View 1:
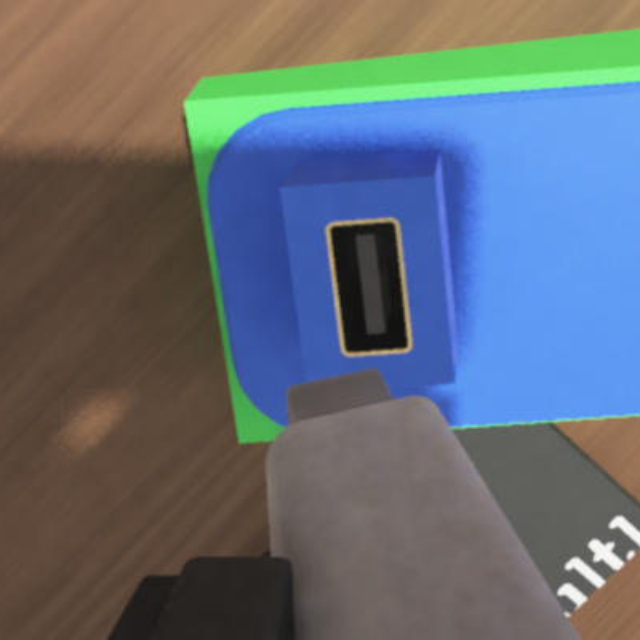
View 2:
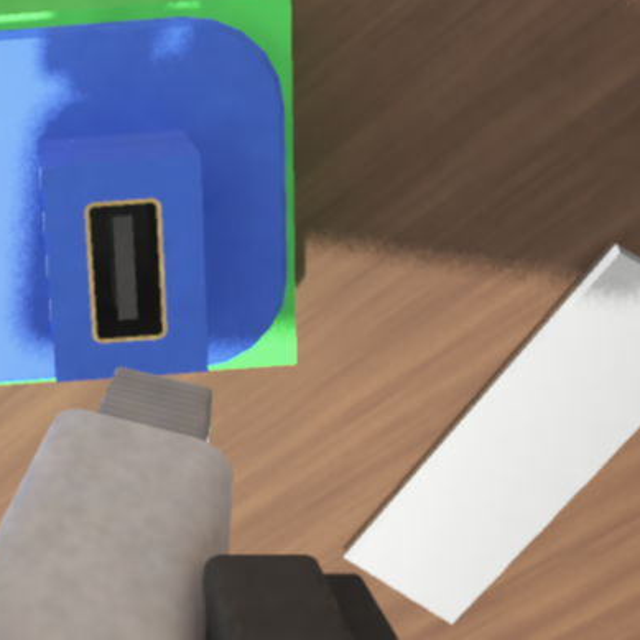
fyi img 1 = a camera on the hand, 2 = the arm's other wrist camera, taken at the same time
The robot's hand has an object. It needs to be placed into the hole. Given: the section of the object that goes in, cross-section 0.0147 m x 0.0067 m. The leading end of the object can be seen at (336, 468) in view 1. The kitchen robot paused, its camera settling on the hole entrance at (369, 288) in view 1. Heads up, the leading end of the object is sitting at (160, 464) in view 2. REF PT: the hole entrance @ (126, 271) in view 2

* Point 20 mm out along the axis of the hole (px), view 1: (337, 402)
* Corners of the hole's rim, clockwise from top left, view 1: (329, 225), (395, 221), (408, 348), (345, 353)
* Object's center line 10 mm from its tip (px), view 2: (125, 577)
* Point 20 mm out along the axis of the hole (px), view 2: (159, 382)
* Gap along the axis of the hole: 28.9 mm
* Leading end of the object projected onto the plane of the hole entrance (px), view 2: (111, 278)
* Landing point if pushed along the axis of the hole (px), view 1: (383, 282)
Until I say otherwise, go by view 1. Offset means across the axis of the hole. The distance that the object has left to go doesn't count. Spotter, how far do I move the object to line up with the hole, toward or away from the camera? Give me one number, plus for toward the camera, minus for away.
-1.1 mm
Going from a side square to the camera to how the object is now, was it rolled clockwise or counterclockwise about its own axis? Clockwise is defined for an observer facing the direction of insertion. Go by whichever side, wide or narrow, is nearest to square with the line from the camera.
Clockwise
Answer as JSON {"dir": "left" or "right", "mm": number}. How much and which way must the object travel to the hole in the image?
{"dir": "left", "mm": 1.3}
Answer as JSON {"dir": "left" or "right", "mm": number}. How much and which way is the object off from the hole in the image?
{"dir": "right", "mm": 1.3}
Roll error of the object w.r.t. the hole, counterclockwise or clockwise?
Clockwise
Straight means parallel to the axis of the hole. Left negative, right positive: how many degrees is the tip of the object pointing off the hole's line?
-20.2°
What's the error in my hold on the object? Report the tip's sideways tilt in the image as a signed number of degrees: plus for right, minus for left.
-20.2°
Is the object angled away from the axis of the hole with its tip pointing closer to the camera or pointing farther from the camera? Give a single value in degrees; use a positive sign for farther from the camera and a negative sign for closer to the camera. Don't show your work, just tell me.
9.6
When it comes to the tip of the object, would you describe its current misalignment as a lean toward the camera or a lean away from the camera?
Away
